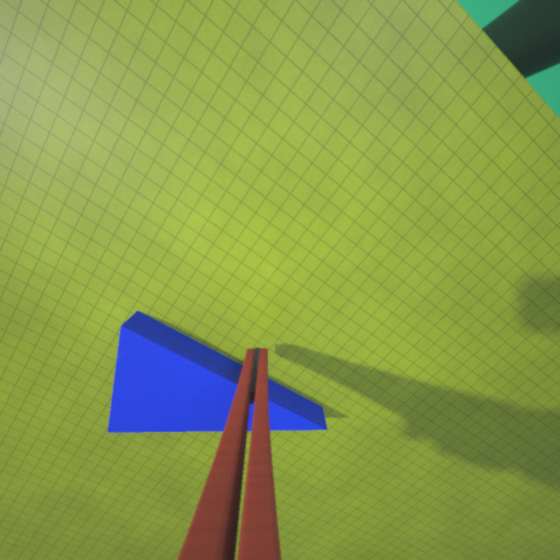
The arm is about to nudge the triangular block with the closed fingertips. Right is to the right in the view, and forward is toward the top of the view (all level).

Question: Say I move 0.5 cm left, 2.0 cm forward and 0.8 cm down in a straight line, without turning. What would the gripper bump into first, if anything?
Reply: Nothing
